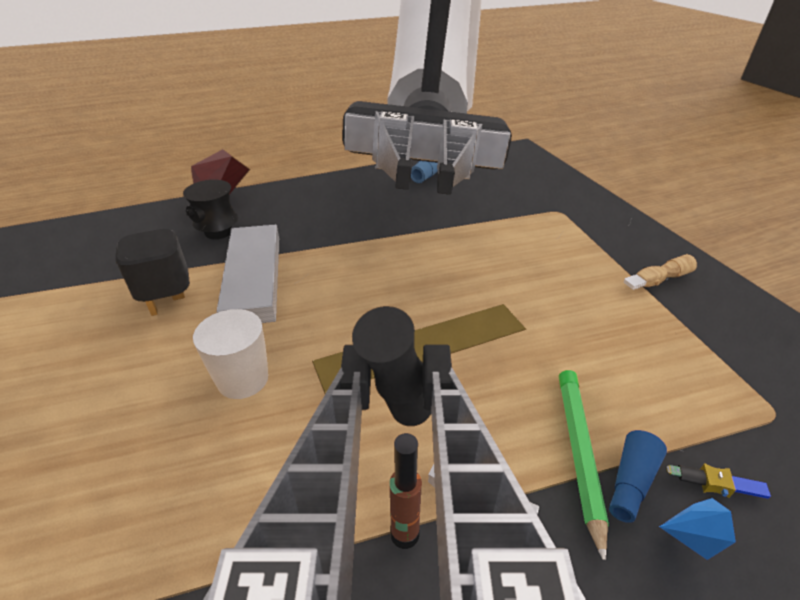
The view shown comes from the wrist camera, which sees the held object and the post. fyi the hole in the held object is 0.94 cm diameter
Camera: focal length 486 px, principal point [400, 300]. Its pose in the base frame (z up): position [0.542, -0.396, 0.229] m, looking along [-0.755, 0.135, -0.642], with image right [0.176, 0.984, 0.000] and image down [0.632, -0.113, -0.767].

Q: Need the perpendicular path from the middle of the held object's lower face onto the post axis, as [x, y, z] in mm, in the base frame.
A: [2.8, -2.4, 0.0]
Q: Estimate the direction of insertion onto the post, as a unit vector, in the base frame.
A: [0.00, 0.00, -1.00]
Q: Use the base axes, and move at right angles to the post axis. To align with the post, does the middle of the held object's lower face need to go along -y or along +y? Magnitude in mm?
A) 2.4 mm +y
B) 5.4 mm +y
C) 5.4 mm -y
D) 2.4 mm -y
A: D
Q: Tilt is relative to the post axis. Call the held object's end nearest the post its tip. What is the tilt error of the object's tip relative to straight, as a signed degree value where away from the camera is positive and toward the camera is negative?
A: +17°
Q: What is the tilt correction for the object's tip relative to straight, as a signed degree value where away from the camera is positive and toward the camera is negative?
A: -17°
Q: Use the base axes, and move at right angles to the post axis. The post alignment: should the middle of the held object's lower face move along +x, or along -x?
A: +x
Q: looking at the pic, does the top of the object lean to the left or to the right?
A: left
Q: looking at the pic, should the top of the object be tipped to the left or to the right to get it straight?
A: right
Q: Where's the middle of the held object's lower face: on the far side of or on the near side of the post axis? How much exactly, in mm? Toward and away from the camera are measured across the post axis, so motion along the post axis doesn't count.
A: 3.2 mm to the far side
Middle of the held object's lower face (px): [411, 405]
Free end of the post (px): [406, 443]
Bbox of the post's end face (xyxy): [394, 433, 418, 454]
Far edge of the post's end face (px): [406, 433]
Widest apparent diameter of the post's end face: 24 px
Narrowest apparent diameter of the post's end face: 21 px
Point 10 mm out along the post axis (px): [406, 427]
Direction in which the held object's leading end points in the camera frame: [0.16, 0.54, 0.83]
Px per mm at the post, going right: 2.7
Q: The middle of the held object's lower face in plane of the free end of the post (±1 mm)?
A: No
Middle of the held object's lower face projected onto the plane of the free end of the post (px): [411, 436]
